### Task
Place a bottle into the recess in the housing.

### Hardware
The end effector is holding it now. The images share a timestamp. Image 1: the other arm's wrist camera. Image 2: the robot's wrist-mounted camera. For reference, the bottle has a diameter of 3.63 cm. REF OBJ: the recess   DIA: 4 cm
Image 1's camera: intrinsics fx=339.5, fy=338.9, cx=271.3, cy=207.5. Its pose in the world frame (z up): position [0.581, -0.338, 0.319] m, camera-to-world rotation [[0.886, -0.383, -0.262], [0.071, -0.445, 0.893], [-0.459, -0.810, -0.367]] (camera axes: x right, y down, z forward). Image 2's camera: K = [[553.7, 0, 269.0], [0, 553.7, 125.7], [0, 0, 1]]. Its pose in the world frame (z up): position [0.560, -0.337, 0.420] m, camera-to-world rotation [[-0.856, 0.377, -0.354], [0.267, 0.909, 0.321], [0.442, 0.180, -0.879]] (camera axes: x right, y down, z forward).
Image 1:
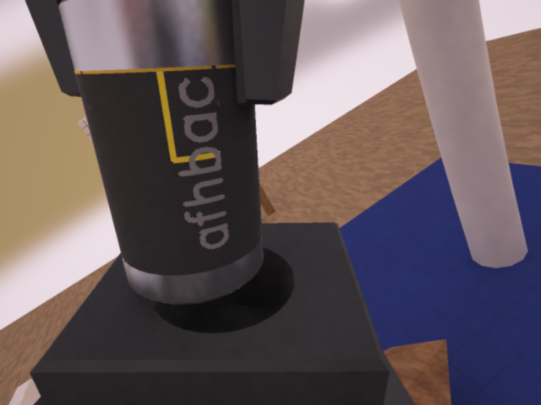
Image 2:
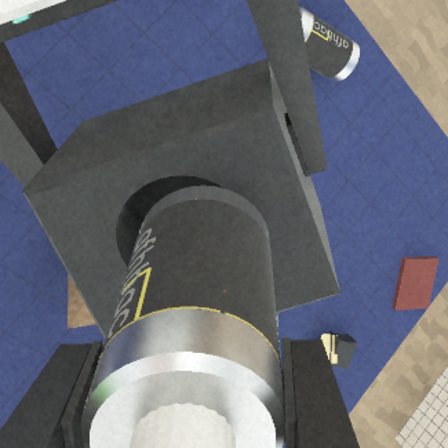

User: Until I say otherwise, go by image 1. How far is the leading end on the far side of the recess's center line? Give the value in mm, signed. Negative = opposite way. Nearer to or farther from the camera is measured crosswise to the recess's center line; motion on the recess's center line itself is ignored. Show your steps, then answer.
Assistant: Image 1: leading end at x=198, y=265, recess at x=224, y=279
Image 2: leading end at x=205, y=239, recess at x=184, y=237
Let g be the gap along the axis, d the offset away from image 1's camera, and s the offset to the right in image 1
s ≈ -6.6 mm
In image 1 it looks 4.6 mm out along the axis: 0.8 g + 0.6 d + 0.02 s = 4.6
In image 2 it looks 5.7 mm across the axis (right is positive): 0.72 d - 0.69 s = 5.7
Solving: g = 4.7 mm, d = 1.6 mm
Answer: 1.6

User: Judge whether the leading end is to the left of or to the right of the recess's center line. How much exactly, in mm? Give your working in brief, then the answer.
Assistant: Leading end at x=198, y=265, recess at x=224, y=279
Gap along the axis ≈ 4.8 mm
Pushed straight in, it lands at x=200, y=279
Its miss has a component of 23.7 px to the left
Scale that way ≈ 3.59 px/mm
Offset = 23.7 / 3.59 = 6.6 mm
Answer: 6.6 mm left

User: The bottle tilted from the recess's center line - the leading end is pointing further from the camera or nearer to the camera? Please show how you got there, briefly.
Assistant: If it were straight, the bottle would be seen about 56° from end-on
It's seen about 58° from end-on
Its tail end leans 58 - 56 = 2° further from the camera, so its leading end points nearer to the camera
Answer: Nearer

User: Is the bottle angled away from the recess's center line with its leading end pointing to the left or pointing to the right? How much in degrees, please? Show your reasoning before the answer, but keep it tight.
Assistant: Leading end at x=198, y=265
50 mm back along its center line: x=169, y=73
If it were straight, that would be at x=172, y=73
The difference has a component of 2.9 px to the left
At about 4.77 px/mm, that's 2.9 / 4.77 = 0.6 mm
Its tail end leans asin(0.6 / 50) = 1° that way, so its leading end points to the right
Answer: 1° right
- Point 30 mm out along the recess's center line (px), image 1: x=214, y=180
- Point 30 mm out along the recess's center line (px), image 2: x=169, y=304
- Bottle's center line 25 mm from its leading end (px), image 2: x=199, y=296
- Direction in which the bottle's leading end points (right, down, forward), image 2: [-0.05, -0.36, 0.93]
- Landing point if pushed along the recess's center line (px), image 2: x=206, y=230

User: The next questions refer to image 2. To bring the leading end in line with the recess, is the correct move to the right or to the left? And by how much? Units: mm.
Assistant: 5.8 mm left

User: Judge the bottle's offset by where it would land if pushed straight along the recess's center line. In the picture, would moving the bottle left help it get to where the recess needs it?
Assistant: Yes
